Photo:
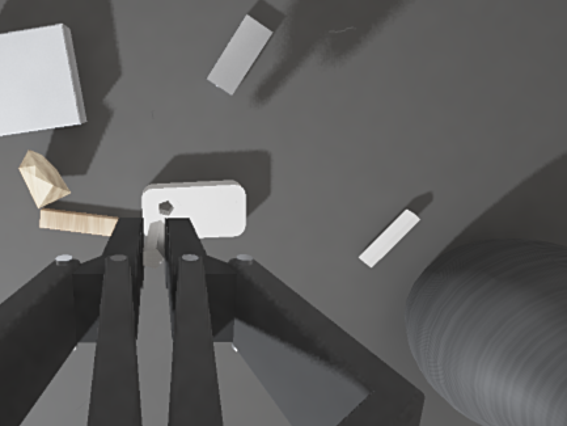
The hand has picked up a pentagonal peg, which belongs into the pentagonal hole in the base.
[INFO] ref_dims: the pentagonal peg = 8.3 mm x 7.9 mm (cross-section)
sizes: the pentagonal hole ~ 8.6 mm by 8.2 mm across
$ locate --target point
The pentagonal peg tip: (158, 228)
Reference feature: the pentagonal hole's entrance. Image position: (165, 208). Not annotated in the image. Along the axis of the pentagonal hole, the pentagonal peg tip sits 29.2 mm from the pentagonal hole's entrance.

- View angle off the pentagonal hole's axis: 15°
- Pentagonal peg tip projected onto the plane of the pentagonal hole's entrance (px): (158, 210)
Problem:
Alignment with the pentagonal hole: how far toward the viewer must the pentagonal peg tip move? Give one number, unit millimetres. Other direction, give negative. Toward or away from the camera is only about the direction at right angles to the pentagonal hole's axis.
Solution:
1
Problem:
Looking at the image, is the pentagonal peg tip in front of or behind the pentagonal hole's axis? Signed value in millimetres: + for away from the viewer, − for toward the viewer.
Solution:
1
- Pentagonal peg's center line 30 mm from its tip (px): (153, 253)
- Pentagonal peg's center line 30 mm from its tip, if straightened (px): (157, 253)
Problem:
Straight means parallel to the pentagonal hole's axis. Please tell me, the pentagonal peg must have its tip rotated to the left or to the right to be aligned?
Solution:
To the left.
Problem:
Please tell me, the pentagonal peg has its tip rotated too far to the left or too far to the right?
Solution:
Too far to the right.
